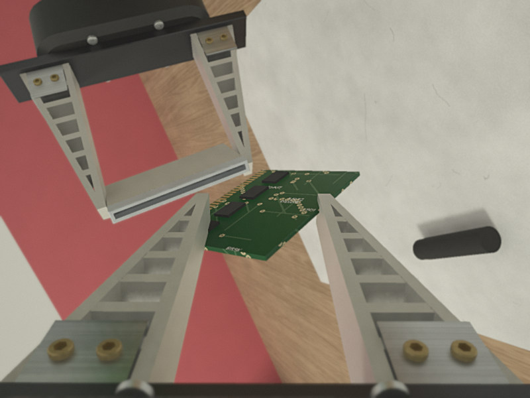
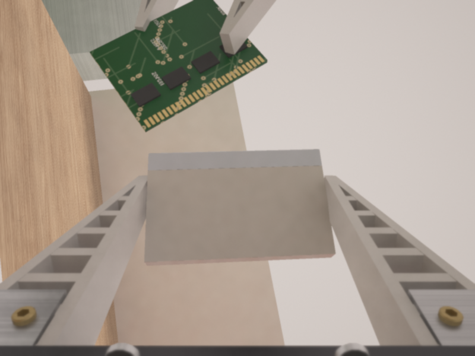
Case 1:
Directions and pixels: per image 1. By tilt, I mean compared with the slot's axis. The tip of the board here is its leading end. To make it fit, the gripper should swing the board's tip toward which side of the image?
Right

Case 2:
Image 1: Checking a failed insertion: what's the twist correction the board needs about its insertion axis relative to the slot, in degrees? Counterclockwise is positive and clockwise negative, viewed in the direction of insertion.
2°

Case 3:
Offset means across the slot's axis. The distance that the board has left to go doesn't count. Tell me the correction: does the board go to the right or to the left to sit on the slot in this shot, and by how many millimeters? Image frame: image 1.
To the left, 8 millimeters

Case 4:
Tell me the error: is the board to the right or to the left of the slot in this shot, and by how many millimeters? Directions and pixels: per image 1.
To the right, 8 millimeters

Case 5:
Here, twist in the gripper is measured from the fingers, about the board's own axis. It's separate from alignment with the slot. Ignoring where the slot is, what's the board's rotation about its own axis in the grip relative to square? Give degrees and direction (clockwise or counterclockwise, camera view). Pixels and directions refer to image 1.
22° counterclockwise

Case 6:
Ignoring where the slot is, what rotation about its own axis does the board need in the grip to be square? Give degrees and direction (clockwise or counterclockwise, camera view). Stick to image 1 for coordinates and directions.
22° clockwise

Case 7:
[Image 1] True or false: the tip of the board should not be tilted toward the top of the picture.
False

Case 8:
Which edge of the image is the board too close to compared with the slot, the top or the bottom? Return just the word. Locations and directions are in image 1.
top

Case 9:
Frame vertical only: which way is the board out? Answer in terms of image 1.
Toward the top
